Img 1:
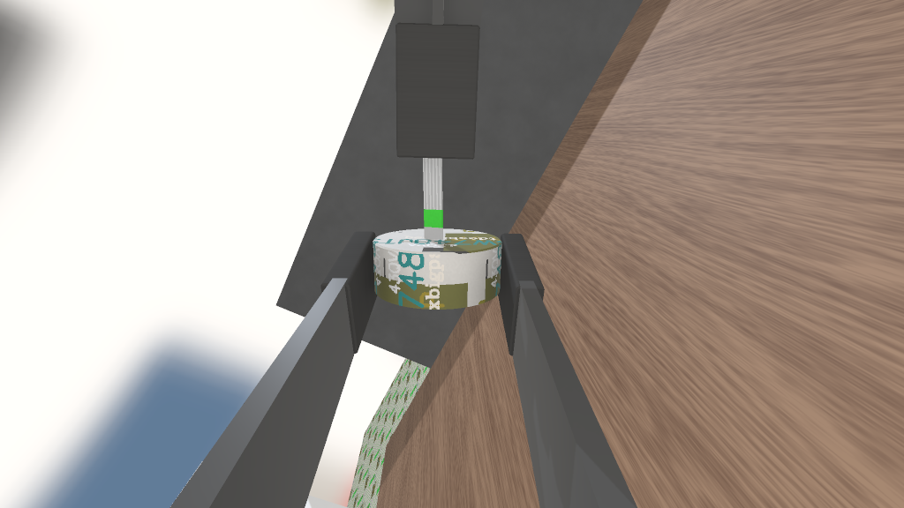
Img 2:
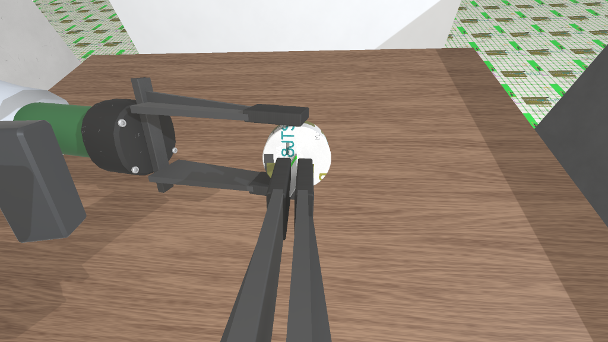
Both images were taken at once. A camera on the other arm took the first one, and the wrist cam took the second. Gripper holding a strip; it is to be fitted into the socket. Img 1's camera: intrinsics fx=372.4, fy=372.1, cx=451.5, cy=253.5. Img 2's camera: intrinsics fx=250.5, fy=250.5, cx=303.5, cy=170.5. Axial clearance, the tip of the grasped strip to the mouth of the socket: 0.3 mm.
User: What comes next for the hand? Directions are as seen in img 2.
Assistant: Twist the strip 29° counterclockwise, as seen from its tail end. Move the strip 4.4 mm left and 5.5 mm to the near side. Then guide it straight in.
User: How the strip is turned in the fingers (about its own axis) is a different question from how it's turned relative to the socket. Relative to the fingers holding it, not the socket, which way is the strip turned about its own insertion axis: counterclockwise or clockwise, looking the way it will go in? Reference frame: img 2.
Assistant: Clockwise
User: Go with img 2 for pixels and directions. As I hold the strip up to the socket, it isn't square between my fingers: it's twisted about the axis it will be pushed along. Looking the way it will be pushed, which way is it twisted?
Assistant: Clockwise
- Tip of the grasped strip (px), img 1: (433, 238)
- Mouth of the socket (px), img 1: (415, 241)
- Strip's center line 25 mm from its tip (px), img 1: (432, 163)
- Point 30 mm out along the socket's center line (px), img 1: (414, 147)
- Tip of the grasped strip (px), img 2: (293, 158)
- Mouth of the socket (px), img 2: (287, 149)
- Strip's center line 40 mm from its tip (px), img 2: (293, 186)
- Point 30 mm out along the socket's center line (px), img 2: (284, 168)
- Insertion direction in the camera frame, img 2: [-0.01, -0.42, 0.91]
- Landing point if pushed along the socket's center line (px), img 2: (293, 157)
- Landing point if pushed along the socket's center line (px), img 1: (433, 239)
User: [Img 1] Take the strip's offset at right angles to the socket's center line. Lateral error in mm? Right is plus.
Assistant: 6.2 mm
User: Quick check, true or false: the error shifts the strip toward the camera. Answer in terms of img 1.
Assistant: False
